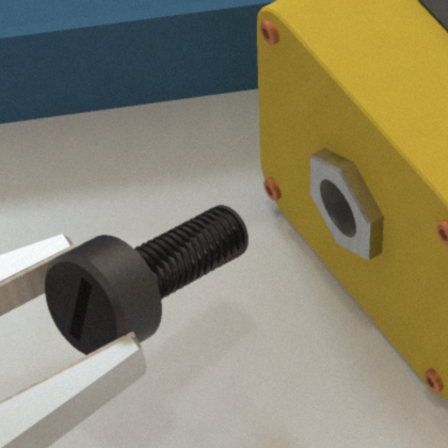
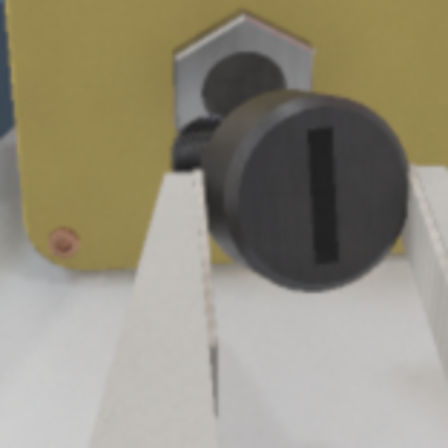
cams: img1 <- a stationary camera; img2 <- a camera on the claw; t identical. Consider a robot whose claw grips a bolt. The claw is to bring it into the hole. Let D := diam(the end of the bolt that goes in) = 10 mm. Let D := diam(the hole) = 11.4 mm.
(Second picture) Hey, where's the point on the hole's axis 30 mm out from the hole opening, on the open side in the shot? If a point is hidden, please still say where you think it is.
(279, 193)

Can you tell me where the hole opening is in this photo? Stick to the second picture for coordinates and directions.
(244, 91)

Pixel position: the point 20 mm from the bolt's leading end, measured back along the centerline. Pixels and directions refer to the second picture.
(265, 175)

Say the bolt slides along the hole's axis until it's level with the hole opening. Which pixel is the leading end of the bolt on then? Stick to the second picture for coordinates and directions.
(193, 96)

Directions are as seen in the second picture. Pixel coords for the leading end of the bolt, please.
(208, 154)

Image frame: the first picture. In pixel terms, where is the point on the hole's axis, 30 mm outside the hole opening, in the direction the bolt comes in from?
(192, 285)

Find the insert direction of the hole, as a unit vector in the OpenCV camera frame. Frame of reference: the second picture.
[-0.03, -0.48, 0.88]

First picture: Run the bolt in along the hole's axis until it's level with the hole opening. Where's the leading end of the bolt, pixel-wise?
(316, 184)

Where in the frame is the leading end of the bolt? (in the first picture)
(229, 230)

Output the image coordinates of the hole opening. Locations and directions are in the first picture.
(338, 208)

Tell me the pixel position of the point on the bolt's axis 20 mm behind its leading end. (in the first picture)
(148, 273)

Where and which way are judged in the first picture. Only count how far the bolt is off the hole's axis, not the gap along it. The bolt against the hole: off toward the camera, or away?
away

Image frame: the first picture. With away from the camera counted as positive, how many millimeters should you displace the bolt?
-3.9 mm

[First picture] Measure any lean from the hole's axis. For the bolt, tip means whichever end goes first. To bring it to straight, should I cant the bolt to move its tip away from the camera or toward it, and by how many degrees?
Tip toward the camera, 21°

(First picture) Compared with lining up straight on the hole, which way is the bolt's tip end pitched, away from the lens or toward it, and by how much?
Away from the lens, 21°
